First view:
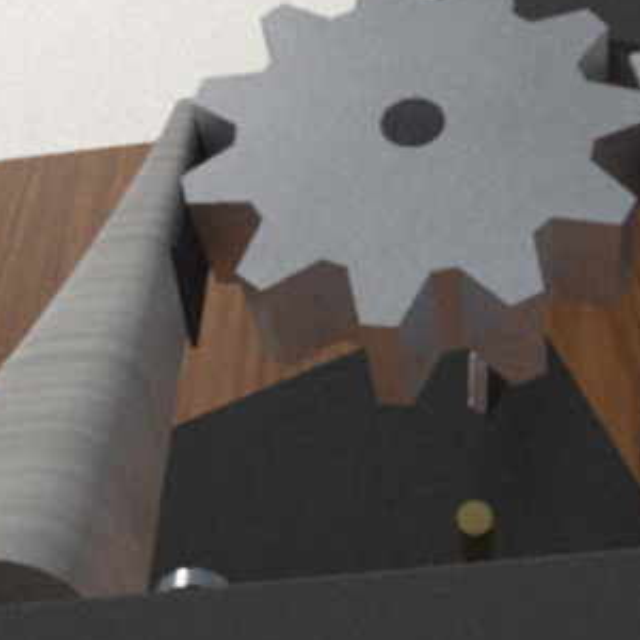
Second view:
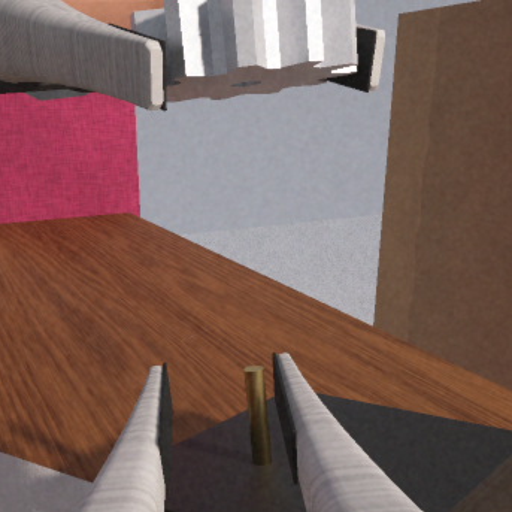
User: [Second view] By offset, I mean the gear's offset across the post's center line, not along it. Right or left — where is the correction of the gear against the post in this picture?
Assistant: Left
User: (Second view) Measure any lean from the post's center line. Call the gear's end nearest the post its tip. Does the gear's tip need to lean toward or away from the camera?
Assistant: It needs to lean away from the camera.
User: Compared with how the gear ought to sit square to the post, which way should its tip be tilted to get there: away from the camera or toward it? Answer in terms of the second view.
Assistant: Away from the camera
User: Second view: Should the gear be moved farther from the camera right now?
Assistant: Yes
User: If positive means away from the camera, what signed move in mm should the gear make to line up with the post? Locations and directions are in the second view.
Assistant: +3.4 mm
